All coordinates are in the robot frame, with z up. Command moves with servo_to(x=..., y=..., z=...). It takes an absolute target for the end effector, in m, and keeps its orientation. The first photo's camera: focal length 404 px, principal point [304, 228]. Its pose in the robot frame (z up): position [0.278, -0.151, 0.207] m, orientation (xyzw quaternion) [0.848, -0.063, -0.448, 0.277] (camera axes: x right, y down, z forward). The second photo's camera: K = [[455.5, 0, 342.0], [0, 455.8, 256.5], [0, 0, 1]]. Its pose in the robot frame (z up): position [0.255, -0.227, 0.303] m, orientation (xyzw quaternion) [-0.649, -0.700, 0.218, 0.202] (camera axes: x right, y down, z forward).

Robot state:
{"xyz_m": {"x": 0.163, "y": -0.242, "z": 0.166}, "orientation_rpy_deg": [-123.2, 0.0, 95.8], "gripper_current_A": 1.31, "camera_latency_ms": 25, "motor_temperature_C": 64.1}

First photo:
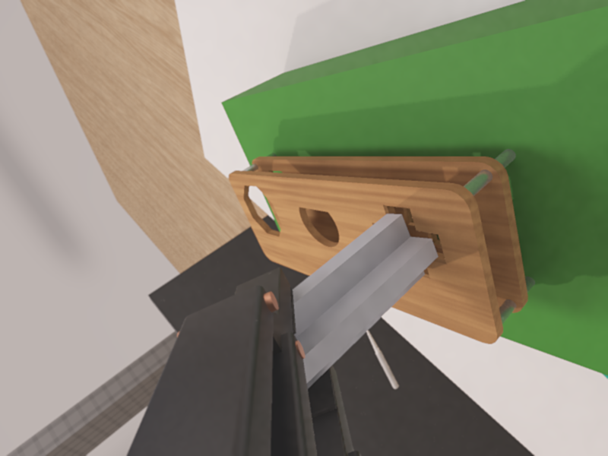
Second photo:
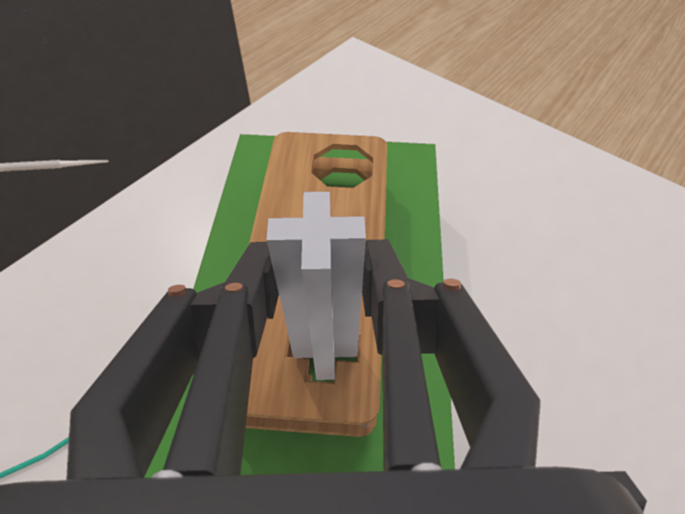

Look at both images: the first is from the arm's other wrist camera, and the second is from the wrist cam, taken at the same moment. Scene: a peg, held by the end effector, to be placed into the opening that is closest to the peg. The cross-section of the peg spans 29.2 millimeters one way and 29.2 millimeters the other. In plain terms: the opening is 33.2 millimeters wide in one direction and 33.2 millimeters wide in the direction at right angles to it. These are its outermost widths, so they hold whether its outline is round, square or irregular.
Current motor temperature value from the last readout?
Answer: 64.1 C

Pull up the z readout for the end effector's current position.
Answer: 0.166

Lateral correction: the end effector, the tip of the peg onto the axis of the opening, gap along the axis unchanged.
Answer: servo_to(x=0.161, y=-0.243, z=0.166)
